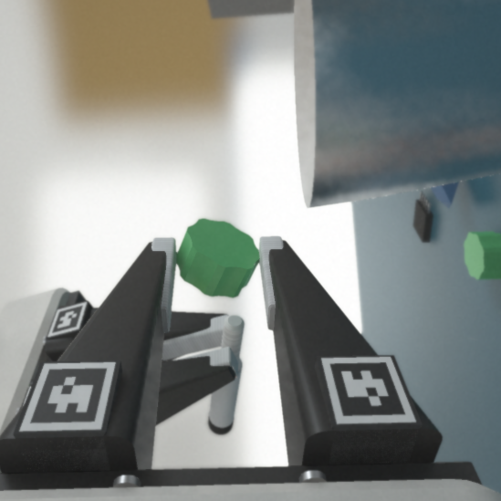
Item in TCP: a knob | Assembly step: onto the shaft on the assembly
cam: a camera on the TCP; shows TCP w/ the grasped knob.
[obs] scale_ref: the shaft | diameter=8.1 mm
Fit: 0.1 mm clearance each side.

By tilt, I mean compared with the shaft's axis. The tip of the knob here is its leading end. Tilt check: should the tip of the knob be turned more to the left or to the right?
right
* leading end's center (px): (211, 271)
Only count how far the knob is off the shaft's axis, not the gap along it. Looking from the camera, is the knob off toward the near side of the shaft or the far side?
Near side
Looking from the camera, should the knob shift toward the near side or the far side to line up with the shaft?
Far side
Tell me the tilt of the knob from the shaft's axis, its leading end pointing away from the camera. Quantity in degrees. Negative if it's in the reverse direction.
-7
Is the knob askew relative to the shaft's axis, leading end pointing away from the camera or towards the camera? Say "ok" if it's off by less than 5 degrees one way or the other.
towards
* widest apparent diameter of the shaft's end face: 14 px
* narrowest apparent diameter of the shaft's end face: 11 px
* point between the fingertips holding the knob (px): (217, 247)
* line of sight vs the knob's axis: 54 degrees
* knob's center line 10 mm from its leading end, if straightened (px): (213, 249)
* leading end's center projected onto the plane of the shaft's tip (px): (206, 321)
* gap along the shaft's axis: 26 mm
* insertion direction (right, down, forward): [-0.09, 0.83, 0.55]
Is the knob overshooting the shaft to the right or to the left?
left
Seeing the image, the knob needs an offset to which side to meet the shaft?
The right
